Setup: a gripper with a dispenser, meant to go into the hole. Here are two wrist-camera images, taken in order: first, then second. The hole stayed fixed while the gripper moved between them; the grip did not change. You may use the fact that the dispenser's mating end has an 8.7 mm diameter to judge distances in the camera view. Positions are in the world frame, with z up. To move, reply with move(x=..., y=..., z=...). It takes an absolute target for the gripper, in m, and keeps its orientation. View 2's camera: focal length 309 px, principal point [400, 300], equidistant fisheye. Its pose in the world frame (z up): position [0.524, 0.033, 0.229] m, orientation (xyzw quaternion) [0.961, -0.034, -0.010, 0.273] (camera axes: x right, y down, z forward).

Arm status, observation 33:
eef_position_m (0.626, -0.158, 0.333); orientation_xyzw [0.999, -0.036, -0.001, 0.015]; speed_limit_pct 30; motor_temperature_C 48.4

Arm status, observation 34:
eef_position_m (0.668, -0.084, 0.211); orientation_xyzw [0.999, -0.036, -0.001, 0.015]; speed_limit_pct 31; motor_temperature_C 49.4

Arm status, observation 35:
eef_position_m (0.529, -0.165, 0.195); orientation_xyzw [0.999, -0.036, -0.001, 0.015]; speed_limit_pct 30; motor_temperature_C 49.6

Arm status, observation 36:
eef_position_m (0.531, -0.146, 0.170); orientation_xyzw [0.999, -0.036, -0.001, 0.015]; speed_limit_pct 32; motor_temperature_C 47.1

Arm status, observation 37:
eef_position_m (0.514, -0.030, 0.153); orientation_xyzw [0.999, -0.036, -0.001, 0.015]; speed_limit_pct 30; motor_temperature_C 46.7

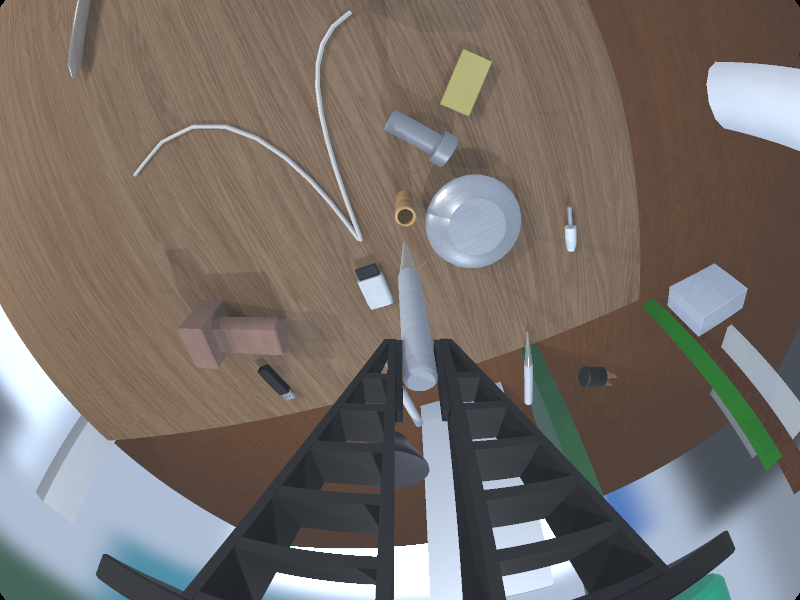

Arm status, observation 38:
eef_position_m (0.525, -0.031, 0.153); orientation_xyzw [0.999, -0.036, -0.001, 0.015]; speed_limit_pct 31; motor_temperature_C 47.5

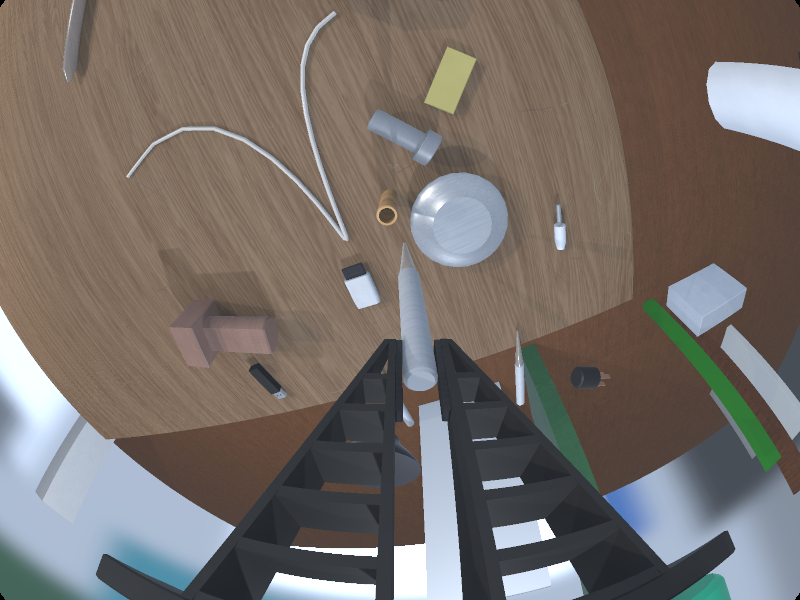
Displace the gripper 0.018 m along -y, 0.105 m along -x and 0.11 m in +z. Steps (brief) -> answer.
Now at (0.525, -0.031, 0.153)
Move by (-0.105, -0.018, 0.110)
x: 0.525 - 0.105 = 0.420
y: -0.031 - 0.018 = -0.049
z: 0.153 + 0.110 = 0.263
Final answer: move(x=0.420, y=-0.049, z=0.263)
